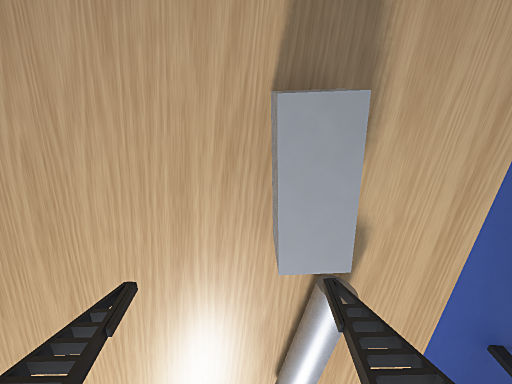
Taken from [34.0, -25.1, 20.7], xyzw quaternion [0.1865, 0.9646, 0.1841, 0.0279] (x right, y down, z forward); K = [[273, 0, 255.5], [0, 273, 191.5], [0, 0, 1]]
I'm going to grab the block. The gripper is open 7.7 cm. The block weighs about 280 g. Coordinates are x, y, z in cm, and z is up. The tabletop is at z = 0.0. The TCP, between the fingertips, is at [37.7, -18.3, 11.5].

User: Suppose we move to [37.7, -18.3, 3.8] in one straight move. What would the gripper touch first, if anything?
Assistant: The block

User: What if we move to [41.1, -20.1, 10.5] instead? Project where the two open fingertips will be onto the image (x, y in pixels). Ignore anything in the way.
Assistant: [58, 262] and [231, 259]

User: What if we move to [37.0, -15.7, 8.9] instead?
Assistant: [194, 284] and [337, 281]

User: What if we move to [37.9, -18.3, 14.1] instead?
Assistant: [102, 341] and [336, 336]

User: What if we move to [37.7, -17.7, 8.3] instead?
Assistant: [166, 252] and [311, 249]

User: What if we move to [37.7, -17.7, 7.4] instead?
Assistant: [171, 243] and [308, 241]

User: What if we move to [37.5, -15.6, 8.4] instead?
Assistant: [188, 281] and [326, 278]

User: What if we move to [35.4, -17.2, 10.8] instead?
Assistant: [202, 277] and [374, 274]
